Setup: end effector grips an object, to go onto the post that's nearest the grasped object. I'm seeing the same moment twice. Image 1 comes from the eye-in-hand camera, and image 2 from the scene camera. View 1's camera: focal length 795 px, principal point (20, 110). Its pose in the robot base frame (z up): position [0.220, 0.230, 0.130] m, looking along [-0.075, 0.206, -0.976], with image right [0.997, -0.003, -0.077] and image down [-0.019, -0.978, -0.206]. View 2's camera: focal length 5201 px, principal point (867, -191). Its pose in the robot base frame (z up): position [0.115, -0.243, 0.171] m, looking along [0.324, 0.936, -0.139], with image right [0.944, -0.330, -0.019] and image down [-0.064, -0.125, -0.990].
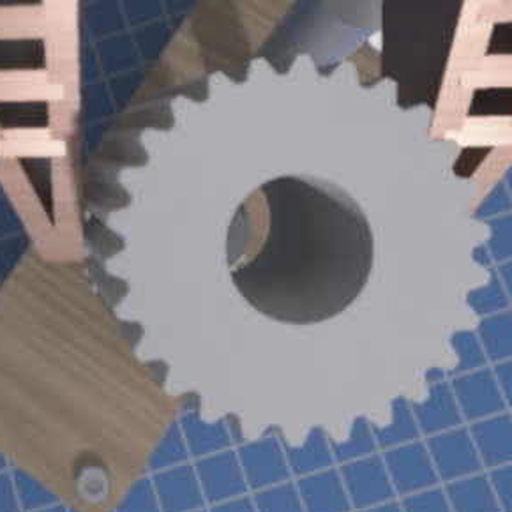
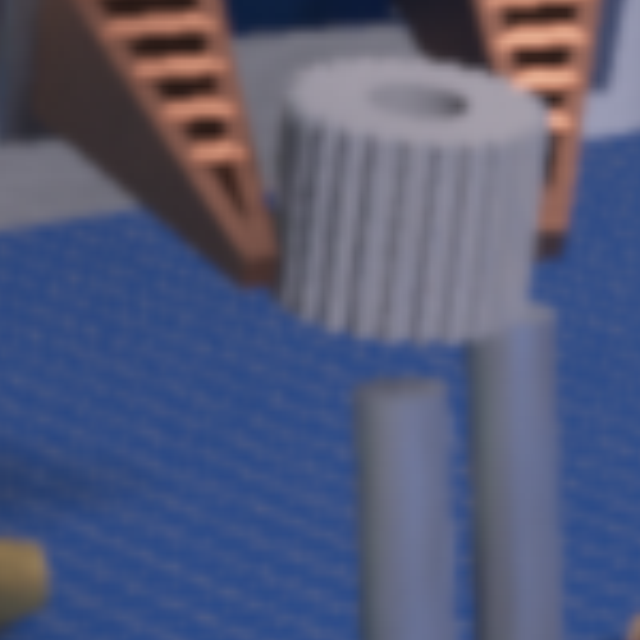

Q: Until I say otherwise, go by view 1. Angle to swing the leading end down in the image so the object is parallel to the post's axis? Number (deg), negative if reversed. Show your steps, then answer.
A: Leading end at (216, 219)
10 mm back along its center line: (251, 231)
If it were straight, that would be at (237, 209)
The difference has a component of 21.7 px down in the image
At about 12.9 px/mm, that's 21.7 / 12.9 = 1.7 mm
Its back end leans asin(1.7 / 10) = 10° that way, so its leading end points up in the image
=> 10

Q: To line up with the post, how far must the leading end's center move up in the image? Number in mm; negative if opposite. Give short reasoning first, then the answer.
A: Leading end at (216, 219), post at (203, 227)
Gap along the axis ≈ 9.2 mm
Pushed straight on, it lands at (201, 225)
Its miss has a component of 1.6 px up in the image
Scale that way ≈ 9.91 px/mm
Offset = 1.6 / 9.91 = 0.2 mm
=> -0.2

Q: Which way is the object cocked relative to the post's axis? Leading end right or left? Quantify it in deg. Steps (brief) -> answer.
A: Leading end at (216, 219)
10 mm back along its center line: (251, 231)
If it were straight, that would be at (237, 209)
The difference has a component of 13.4 px right
At about 13.03 px/mm, that's 13.4 / 13.03 = 1.0 mm
Its back end leans asin(1.0 / 10) = 6° that way, so its leading end points left
=> left, 6 deg
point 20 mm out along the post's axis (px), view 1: (241, 211)
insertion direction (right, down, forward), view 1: [0.08, 0.21, 0.98]
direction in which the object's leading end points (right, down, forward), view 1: [-0.03, 0.04, 1.00]
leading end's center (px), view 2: (395, 295)
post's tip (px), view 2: (400, 388)
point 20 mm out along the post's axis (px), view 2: (393, 185)
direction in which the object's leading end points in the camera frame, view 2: [-0.13, 0.96, 0.26]
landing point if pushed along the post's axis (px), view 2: (398, 387)

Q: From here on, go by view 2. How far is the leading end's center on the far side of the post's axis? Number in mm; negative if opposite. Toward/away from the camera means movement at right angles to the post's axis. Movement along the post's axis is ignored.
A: 0.1

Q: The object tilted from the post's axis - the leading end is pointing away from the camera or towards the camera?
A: away

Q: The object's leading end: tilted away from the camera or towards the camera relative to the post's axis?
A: away
